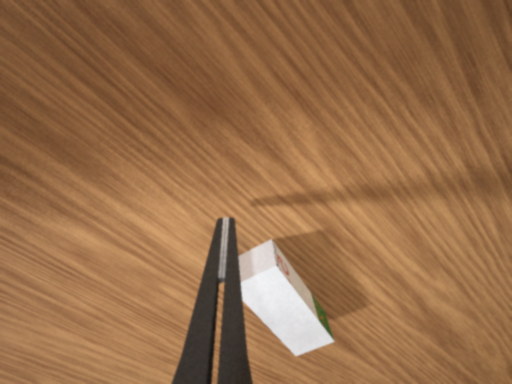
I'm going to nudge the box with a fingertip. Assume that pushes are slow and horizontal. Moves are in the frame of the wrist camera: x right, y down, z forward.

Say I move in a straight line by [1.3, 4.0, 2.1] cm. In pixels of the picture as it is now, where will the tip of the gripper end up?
[252, 284]

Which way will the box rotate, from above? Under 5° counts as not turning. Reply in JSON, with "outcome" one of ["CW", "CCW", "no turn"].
{"outcome": "CCW"}

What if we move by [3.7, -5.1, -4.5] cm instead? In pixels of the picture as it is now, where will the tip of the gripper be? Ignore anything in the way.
[329, 74]

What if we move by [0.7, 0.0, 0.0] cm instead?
[240, 220]

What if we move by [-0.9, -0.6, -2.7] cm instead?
[193, 212]

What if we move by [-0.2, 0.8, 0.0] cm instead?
[221, 236]
